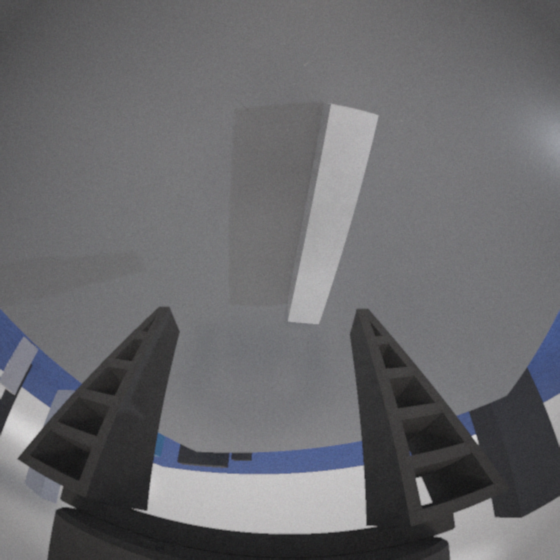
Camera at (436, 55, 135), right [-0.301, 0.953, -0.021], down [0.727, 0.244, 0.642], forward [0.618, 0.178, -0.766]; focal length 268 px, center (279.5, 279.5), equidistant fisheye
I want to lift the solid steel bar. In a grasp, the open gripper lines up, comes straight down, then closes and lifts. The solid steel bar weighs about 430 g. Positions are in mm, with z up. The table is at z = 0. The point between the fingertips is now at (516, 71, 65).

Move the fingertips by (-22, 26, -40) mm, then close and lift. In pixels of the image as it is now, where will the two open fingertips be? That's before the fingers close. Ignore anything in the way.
(255, 242) and (401, 244)

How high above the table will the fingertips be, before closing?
24 mm

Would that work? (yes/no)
no
